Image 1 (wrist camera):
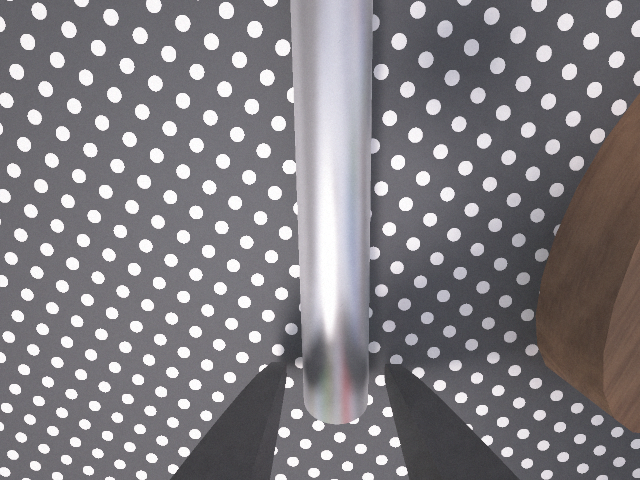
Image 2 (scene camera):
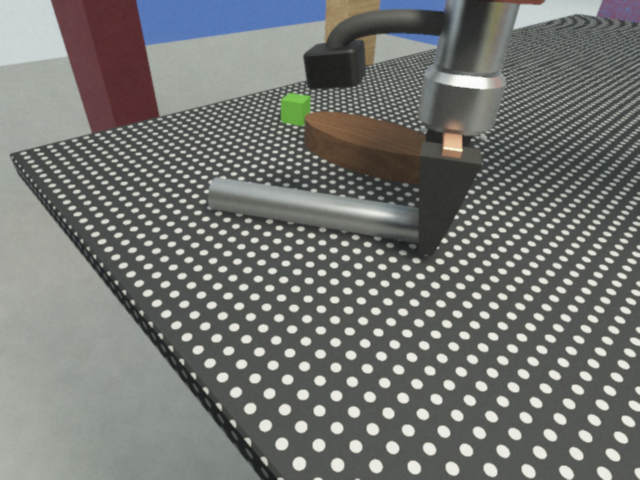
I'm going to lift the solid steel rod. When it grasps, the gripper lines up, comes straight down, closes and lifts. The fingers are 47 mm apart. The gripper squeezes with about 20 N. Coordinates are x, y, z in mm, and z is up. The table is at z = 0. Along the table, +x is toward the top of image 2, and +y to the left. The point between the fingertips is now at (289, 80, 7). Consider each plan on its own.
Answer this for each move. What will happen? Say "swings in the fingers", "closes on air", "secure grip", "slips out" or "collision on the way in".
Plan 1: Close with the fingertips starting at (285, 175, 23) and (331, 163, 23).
slips out
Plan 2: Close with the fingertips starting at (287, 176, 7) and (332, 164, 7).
secure grip
